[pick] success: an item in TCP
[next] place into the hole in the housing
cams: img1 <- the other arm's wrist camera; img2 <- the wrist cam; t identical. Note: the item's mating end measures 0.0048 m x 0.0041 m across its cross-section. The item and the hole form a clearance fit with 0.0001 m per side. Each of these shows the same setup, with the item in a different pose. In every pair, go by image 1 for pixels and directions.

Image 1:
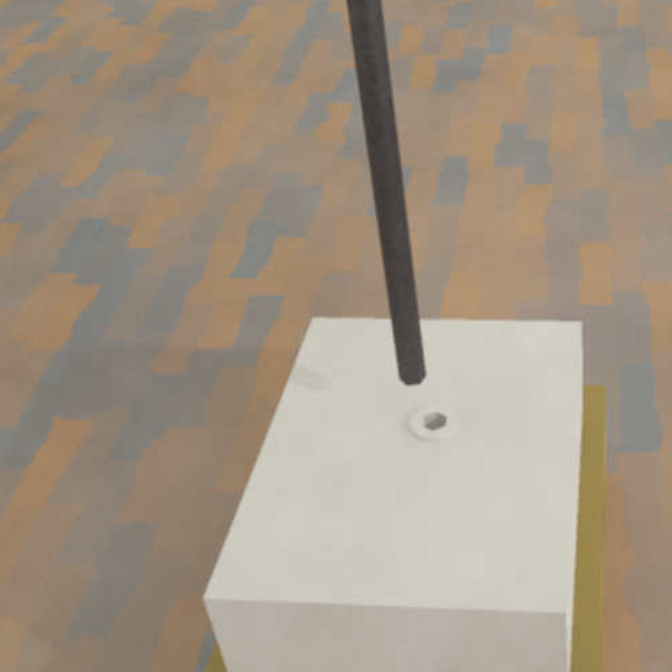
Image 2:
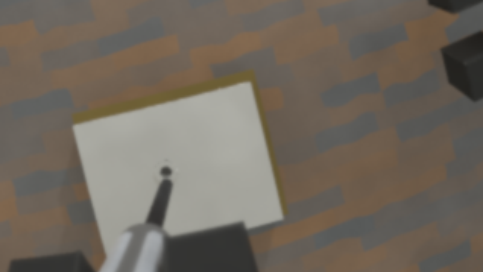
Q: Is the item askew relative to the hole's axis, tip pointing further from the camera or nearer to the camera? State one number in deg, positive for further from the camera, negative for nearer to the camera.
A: 0

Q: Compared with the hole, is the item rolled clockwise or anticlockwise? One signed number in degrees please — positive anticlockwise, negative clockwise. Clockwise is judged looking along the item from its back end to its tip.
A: -18

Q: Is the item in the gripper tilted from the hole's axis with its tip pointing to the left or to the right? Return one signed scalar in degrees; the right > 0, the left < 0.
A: 0
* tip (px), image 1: (412, 378)
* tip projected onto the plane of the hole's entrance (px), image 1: (418, 421)
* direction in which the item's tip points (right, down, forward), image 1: [0.04, 0.81, 0.58]
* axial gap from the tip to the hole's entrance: 1.00 cm

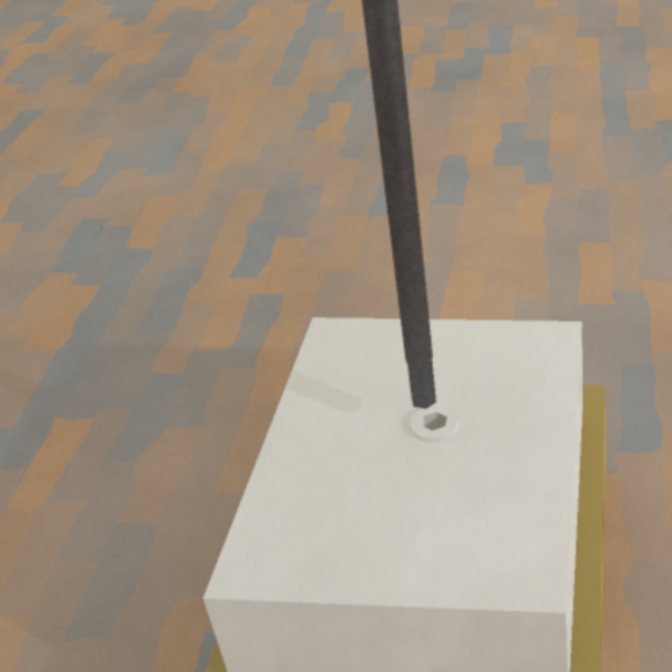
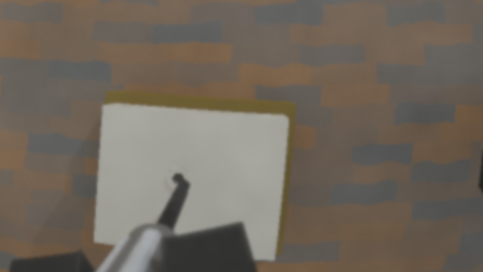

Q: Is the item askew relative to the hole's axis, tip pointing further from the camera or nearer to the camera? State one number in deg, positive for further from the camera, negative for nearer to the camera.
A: 1

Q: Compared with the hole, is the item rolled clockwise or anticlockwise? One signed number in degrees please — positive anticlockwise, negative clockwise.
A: 18

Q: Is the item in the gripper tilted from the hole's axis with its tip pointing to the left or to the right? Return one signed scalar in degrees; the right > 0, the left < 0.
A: -1
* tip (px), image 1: (423, 401)
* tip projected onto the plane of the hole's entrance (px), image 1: (427, 433)
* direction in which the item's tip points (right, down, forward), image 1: [0.03, 0.80, 0.60]
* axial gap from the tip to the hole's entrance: 0.75 cm

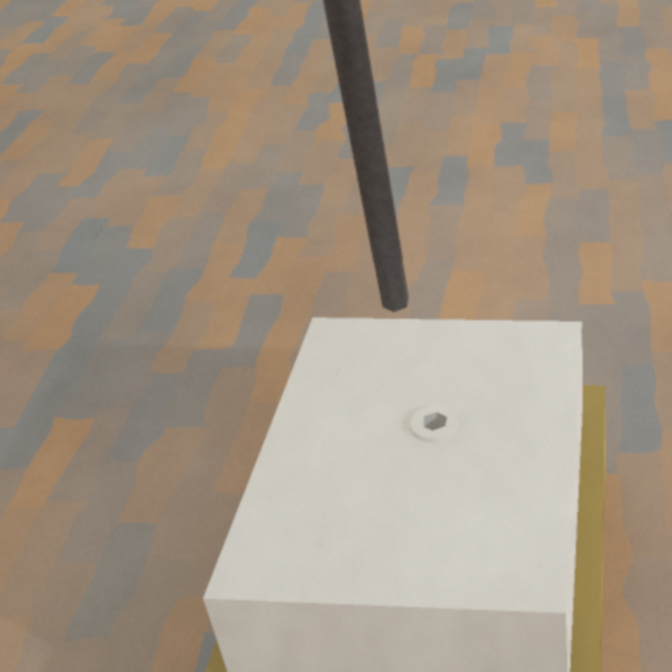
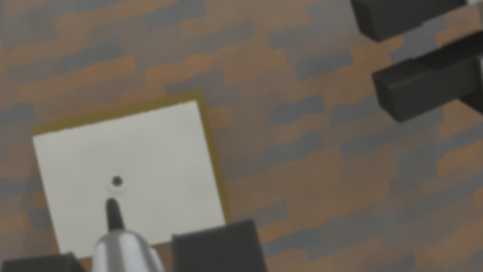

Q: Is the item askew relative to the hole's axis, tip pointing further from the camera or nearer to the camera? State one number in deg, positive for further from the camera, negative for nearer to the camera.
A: 9

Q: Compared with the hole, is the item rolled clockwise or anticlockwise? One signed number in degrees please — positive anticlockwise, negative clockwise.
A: 2

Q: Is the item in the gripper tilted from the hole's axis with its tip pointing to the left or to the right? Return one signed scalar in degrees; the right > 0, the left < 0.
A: 2
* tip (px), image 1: (395, 303)
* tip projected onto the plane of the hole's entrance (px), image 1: (411, 420)
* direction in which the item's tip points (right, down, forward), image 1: [0.05, 0.72, 0.69]
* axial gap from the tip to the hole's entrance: 2.61 cm

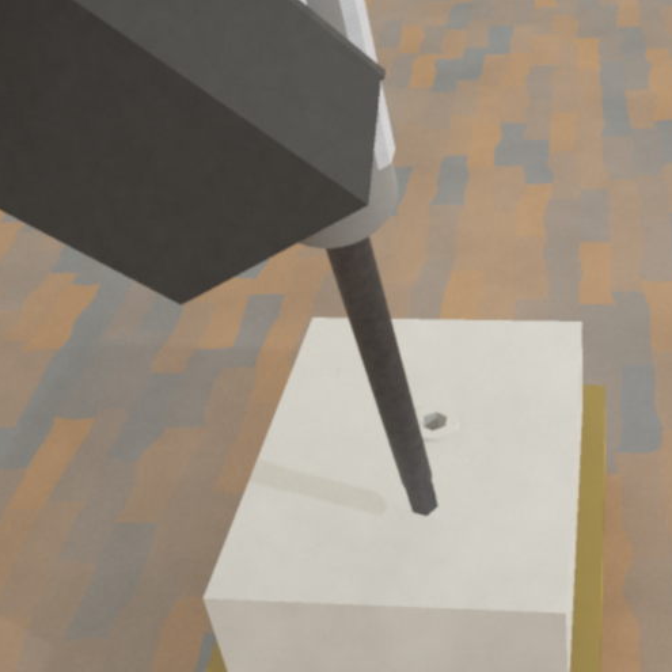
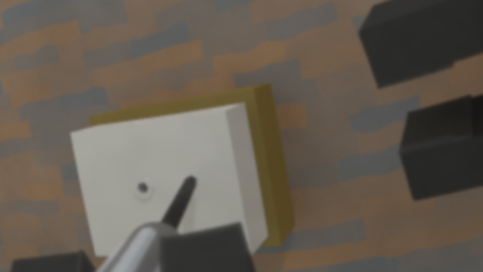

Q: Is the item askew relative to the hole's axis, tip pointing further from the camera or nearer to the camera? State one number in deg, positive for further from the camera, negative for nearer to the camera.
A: 20

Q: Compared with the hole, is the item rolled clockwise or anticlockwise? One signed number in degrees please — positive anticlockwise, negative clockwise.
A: 17

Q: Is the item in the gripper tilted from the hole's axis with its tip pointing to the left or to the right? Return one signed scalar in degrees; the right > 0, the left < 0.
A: 3
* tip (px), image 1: (424, 503)
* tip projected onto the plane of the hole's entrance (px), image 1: (426, 521)
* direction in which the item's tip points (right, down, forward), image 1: [0.05, 0.56, 0.82]
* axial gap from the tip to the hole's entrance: 0.42 cm

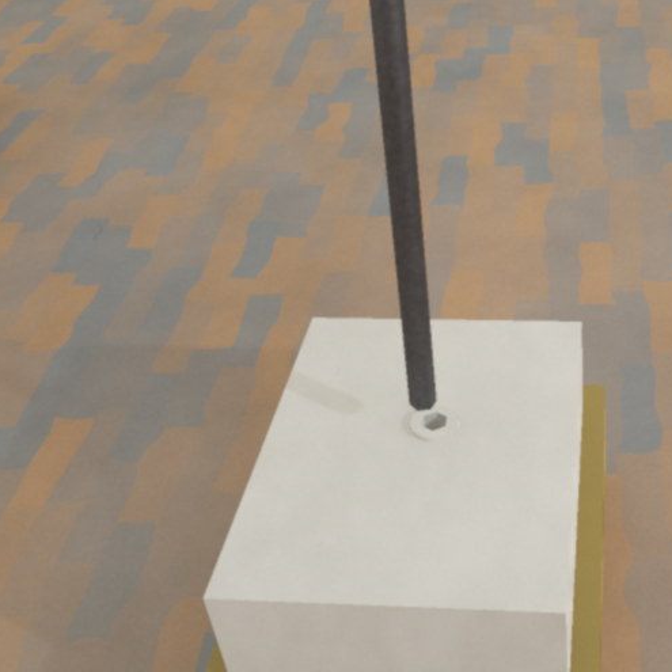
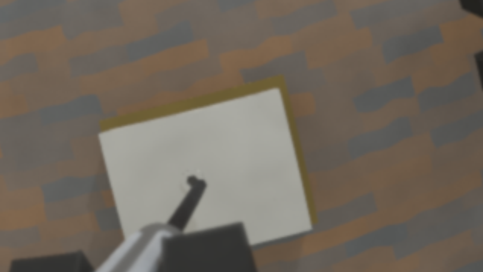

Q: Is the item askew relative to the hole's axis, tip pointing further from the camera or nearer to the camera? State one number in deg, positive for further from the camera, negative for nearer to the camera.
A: -1

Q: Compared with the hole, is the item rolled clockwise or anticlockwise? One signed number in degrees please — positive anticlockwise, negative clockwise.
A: -15

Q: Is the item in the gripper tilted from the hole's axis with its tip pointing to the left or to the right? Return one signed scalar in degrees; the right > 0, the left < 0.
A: -2
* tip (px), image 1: (423, 403)
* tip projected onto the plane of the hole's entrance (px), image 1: (427, 434)
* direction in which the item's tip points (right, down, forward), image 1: [0.02, 0.83, 0.56]
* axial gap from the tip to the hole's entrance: 0.73 cm
